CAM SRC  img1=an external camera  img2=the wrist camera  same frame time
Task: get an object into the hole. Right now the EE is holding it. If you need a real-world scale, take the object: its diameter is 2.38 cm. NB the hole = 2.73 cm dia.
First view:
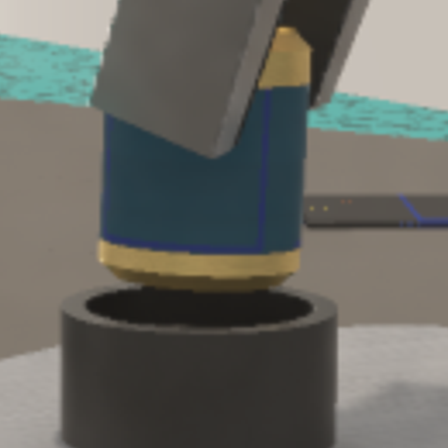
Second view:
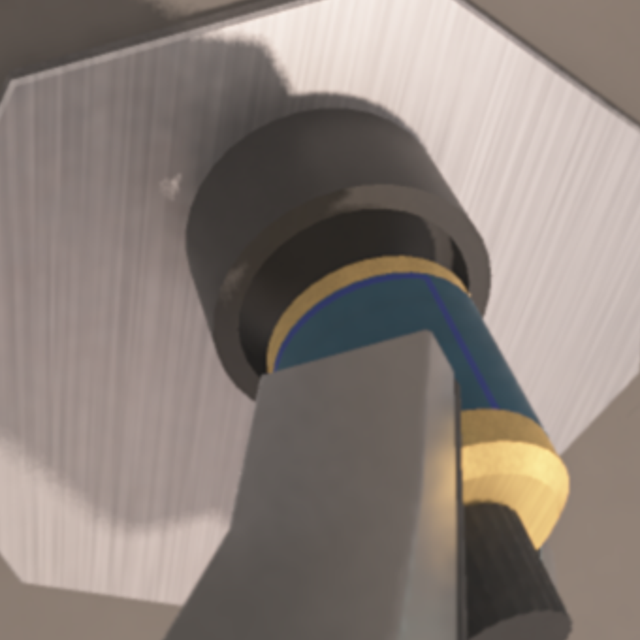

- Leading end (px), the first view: (197, 278)
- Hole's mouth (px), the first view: (198, 305)
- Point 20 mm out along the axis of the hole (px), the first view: (200, 140)
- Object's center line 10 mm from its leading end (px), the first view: (201, 195)
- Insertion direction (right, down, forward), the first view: [0.02, 0.98, 0.18]
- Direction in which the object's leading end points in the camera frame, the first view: [-0.02, 0.99, 0.14]
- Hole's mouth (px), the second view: (357, 313)
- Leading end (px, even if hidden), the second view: (366, 331)
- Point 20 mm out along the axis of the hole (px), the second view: (414, 434)
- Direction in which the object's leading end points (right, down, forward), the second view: [-0.34, -0.76, 0.56]
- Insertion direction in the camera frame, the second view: [-0.33, -0.72, 0.61]
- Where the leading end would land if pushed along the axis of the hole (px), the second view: (358, 313)
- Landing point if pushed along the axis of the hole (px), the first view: (197, 305)

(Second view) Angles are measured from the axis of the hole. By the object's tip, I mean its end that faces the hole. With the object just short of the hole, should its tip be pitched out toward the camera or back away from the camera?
Back away from the camera

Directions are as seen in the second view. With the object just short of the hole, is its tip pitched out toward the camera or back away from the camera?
Out toward the camera

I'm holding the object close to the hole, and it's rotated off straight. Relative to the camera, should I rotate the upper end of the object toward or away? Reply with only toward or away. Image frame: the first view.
toward
